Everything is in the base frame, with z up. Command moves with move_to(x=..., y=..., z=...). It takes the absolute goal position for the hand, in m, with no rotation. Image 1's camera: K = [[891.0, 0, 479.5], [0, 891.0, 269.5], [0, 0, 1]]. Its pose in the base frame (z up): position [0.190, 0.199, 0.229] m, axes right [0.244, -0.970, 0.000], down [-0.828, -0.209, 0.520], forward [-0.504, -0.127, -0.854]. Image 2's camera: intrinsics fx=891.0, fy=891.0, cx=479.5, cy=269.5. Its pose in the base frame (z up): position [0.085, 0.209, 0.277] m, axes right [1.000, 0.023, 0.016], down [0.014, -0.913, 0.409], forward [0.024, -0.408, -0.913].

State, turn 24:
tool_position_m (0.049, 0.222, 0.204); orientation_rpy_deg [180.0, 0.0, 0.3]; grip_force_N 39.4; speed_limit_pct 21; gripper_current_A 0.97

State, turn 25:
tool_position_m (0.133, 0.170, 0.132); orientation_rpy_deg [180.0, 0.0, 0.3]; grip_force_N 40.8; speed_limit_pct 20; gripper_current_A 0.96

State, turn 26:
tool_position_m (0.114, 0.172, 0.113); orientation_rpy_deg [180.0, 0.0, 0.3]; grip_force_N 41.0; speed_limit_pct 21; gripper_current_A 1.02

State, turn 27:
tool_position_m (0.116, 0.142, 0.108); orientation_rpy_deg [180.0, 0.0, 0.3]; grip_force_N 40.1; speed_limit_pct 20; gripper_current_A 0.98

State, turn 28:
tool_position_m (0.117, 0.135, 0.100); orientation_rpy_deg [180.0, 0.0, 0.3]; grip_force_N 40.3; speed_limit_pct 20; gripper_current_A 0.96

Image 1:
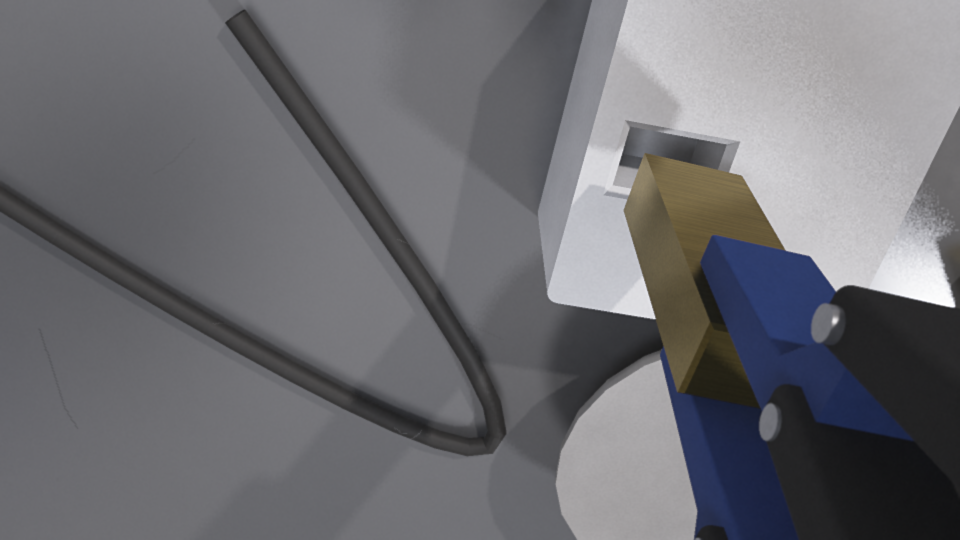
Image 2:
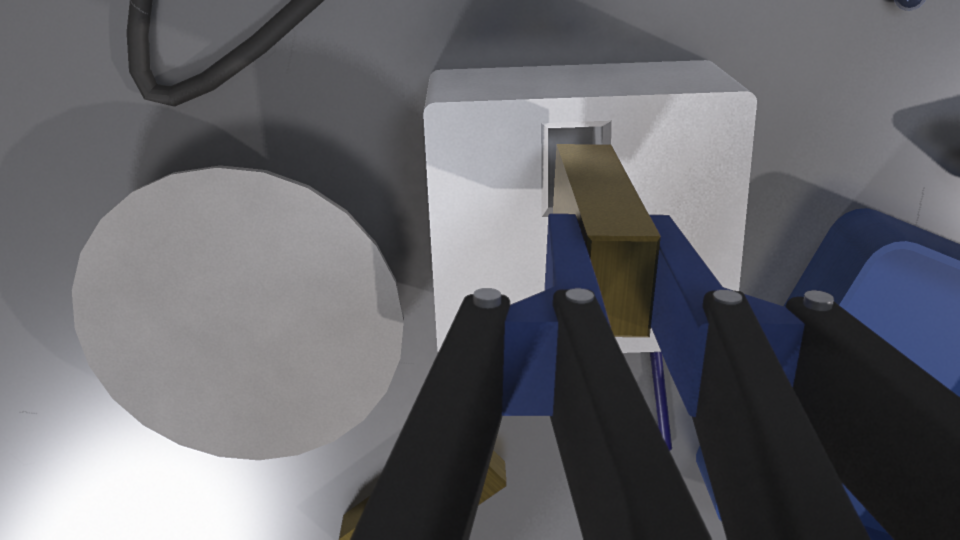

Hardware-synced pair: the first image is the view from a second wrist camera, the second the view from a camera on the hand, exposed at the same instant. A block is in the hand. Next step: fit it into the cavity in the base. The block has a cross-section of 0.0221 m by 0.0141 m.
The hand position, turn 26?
(0.114, 0.172, 0.113)

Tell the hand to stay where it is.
move_to(x=0.117, y=0.135, z=0.100)

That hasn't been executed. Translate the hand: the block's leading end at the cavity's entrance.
move_to(x=0.117, y=0.135, z=0.088)
